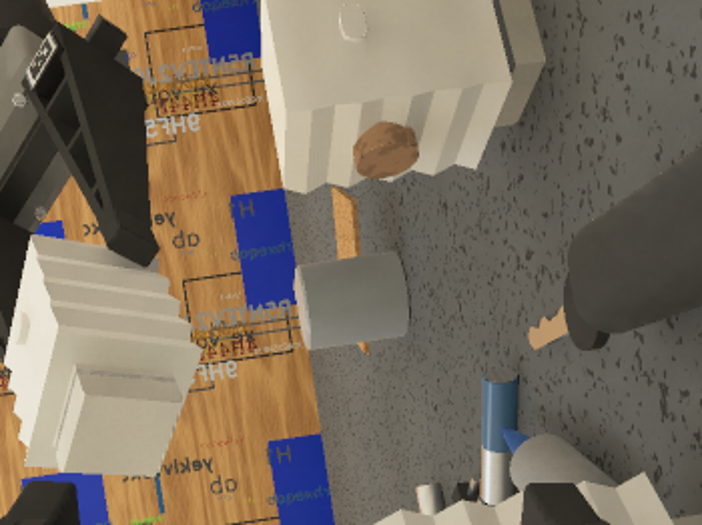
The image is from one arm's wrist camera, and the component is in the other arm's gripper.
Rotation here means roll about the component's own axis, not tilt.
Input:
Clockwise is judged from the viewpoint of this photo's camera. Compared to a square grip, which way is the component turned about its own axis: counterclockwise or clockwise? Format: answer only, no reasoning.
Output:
Counterclockwise
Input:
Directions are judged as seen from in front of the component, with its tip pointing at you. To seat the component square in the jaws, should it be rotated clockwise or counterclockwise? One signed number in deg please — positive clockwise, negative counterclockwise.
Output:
18.6
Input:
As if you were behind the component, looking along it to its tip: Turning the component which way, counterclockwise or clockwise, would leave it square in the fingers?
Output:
Counterclockwise
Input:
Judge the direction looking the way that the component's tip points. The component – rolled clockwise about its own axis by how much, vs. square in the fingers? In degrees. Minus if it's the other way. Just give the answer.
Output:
18.6
